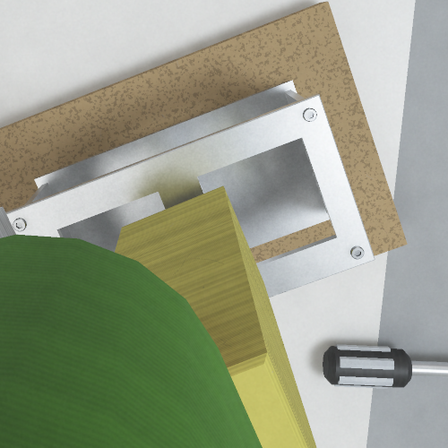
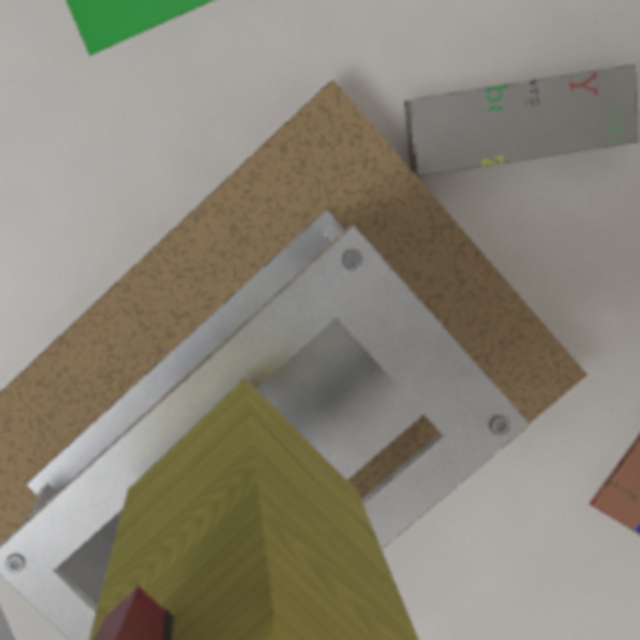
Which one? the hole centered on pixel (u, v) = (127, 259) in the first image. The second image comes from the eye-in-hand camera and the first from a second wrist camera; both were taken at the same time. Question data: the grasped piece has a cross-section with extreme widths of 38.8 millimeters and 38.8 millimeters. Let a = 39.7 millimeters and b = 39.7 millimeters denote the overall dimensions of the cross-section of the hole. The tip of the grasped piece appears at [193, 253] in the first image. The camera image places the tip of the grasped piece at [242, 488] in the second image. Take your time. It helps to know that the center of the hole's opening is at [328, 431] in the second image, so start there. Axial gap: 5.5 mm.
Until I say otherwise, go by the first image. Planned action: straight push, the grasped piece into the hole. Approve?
Not yet. Move the grasped piece 23.6 mm to the left and 6.1 mm further from the camera. Then guide it straight in.
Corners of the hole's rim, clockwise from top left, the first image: [56, 229], [158, 191], [197, 288], [98, 324]
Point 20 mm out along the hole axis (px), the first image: [123, 278]
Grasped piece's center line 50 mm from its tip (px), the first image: [196, 309]
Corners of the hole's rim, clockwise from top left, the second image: [212, 427], [336, 317], [444, 436], [321, 540]
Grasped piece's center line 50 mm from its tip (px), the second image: [248, 570]
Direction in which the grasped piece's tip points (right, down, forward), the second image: [0.00, -0.23, 0.97]
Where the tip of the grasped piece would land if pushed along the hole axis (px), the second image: [241, 481]
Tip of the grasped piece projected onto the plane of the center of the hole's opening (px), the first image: [193, 249]

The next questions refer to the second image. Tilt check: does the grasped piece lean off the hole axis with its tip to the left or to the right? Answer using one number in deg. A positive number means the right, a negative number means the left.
0
